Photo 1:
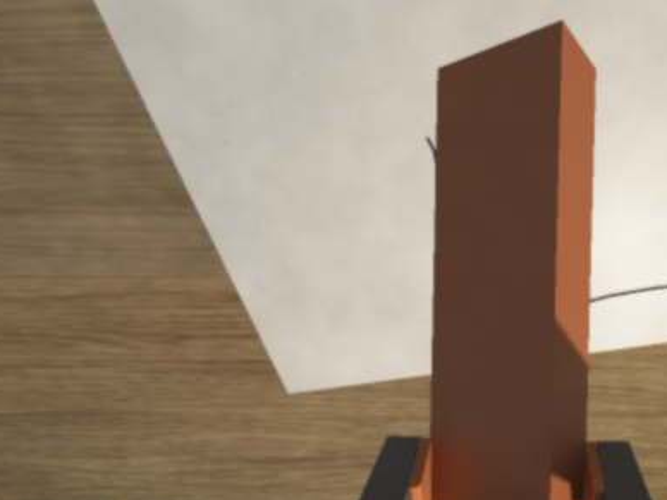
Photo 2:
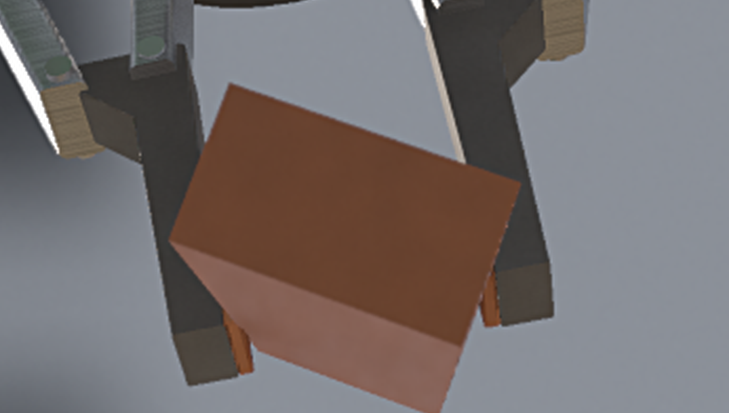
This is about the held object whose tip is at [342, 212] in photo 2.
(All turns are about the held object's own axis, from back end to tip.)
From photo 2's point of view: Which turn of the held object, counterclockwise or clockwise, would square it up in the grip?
Counterclockwise
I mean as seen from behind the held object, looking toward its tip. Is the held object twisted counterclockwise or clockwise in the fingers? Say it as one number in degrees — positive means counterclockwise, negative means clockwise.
31.4
